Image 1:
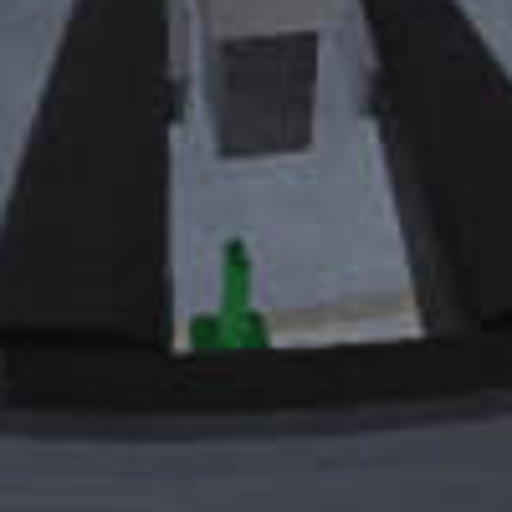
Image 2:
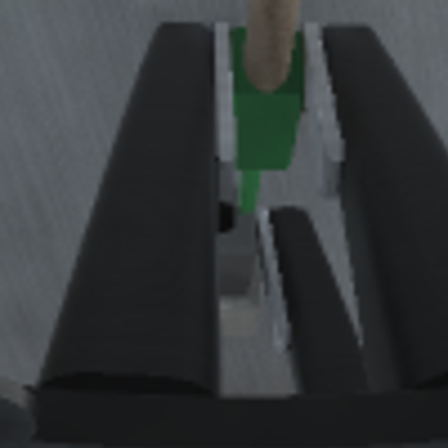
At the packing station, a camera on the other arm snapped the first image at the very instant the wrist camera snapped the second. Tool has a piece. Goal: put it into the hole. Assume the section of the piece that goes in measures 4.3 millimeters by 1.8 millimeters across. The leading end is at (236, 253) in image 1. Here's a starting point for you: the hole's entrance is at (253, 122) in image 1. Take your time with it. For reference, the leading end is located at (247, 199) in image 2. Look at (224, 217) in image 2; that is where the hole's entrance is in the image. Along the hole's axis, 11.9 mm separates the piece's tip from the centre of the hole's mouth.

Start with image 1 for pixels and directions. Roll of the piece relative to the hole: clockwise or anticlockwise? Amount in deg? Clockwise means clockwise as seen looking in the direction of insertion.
Can't tell exactly from this view: probably between 8° clockwise and 28° anticlockwise. A closer look or another angle would help.
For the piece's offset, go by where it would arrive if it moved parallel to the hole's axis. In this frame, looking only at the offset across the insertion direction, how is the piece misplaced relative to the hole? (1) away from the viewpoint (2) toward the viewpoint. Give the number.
2
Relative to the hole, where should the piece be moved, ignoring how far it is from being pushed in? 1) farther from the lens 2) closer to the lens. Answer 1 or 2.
1
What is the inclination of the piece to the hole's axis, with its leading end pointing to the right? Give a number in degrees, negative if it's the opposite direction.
0
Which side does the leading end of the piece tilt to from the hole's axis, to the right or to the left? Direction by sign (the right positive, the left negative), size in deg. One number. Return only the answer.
0
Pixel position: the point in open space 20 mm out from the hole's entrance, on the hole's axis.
(245, 278)
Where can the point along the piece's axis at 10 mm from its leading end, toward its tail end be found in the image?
(232, 324)
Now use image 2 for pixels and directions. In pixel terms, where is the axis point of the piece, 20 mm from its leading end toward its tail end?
(261, 99)
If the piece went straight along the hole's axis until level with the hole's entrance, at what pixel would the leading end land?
(240, 246)
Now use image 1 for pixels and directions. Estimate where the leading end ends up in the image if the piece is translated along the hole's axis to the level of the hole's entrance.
(241, 156)
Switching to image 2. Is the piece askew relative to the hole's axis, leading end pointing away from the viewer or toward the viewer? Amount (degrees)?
0°
